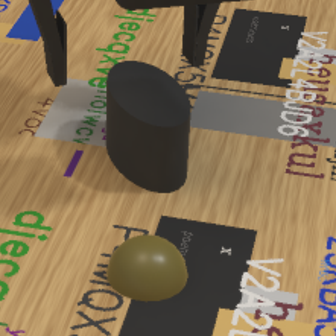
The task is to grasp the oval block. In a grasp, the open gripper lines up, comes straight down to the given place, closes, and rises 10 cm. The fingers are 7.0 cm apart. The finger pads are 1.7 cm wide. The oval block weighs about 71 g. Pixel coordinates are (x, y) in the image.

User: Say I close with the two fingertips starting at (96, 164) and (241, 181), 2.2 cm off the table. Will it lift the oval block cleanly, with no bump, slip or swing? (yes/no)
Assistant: no
